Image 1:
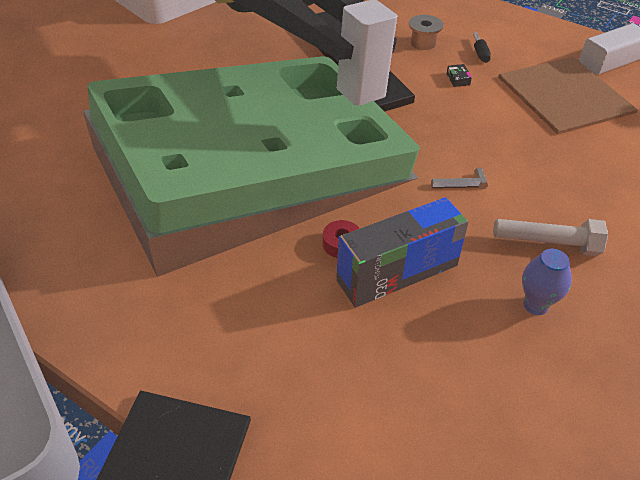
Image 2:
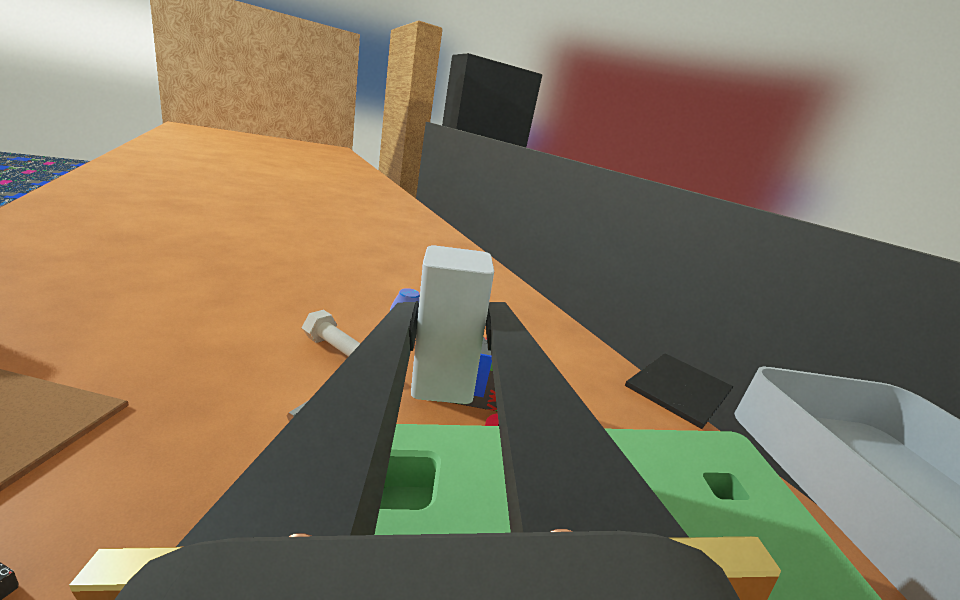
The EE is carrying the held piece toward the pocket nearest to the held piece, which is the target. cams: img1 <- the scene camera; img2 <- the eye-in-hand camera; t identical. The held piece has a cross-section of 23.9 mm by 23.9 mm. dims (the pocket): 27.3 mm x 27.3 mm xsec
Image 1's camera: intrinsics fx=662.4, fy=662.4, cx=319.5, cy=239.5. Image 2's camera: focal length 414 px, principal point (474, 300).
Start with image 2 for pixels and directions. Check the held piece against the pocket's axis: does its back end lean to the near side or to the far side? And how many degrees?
Near side, 1°

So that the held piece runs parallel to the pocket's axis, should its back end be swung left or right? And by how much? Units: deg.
Left, 7°

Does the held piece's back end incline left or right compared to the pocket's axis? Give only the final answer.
Right

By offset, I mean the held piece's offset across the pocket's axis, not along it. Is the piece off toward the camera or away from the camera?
away from the camera

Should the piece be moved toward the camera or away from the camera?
toward the camera

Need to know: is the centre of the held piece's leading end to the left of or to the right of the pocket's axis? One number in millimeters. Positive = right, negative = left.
19

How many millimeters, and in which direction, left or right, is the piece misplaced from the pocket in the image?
19 mm, right
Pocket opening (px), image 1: (361, 129)
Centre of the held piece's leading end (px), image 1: (361, 92)
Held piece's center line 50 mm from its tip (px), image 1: (369, 16)
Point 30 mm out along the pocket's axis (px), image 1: (370, 90)
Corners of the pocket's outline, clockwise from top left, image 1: (334, 121), (367, 116), (388, 137), (354, 143)
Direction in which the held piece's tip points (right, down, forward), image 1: [-0.05, 0.70, 0.71]
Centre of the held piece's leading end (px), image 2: (443, 383)
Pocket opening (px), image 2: (401, 477)
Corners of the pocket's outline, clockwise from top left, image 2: (376, 452), (437, 453), (430, 506), (358, 504)
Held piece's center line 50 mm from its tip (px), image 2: (458, 266)
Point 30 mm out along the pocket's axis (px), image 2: (396, 418)
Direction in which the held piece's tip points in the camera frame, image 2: [-0.14, 0.91, 0.40]
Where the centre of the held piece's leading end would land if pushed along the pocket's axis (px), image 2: (444, 456)
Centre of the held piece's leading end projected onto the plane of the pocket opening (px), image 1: (349, 143)
